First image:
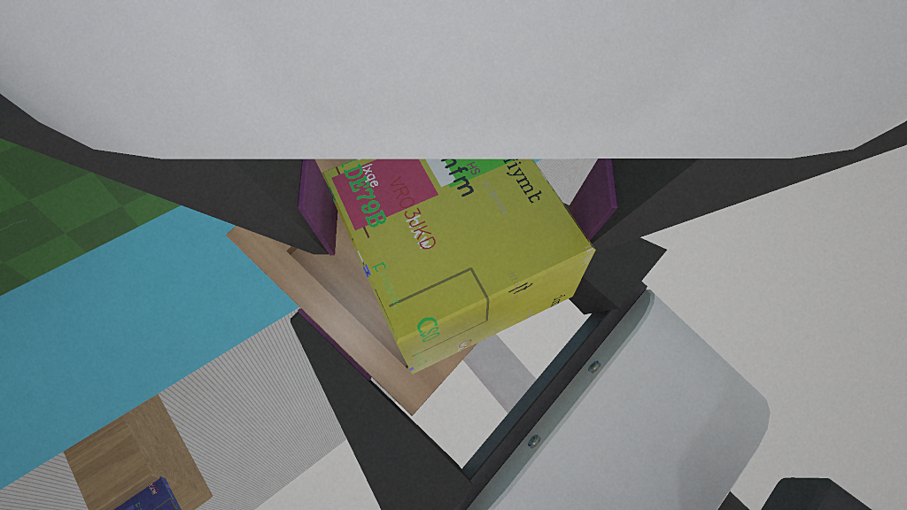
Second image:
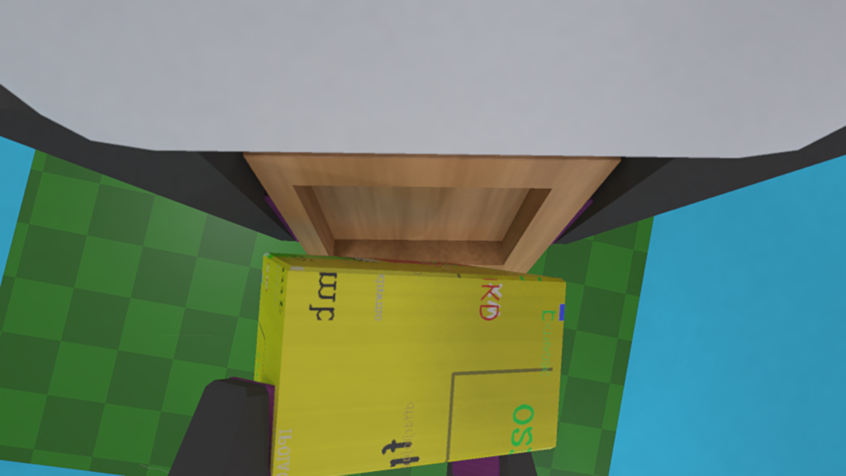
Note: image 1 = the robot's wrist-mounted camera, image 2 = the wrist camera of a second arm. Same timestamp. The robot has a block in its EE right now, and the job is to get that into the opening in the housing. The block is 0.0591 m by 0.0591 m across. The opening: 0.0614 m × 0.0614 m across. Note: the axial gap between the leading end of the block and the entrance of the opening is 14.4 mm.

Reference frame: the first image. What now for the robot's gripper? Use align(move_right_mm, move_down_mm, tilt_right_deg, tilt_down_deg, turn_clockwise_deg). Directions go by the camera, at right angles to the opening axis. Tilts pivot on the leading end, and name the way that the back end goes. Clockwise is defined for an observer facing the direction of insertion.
align(-16.5, -6.1, 12, 16, -22)
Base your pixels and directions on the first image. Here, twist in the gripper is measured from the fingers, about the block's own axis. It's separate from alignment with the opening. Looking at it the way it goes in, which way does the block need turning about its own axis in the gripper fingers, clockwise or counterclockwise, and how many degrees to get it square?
24.9° clockwise
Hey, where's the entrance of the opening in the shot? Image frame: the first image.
(405, 251)
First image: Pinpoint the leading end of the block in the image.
(455, 262)
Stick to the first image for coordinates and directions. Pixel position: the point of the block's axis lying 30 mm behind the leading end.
(451, 220)
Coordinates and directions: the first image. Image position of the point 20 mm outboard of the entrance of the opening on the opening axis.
(410, 240)
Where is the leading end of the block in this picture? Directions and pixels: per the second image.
(394, 263)
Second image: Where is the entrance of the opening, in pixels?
(420, 233)
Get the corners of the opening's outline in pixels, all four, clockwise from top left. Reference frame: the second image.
(292, 185), (552, 188), (503, 265), (332, 263)
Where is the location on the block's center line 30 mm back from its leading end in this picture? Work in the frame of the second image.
(385, 382)
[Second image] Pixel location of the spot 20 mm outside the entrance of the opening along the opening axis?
(419, 299)
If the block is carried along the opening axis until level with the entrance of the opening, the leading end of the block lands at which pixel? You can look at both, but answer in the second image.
(395, 211)
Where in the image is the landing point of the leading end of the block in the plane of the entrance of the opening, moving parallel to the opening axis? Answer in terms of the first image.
(448, 268)
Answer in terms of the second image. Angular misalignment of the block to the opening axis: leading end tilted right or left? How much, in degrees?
right, 3.2°
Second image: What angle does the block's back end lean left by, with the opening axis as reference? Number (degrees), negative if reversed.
3.2
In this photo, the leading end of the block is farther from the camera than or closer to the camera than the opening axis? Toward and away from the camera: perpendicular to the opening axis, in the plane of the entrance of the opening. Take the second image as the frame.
closer
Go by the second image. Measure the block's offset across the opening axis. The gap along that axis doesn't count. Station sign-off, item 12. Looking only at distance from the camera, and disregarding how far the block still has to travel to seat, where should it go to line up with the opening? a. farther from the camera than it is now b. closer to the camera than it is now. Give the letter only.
a
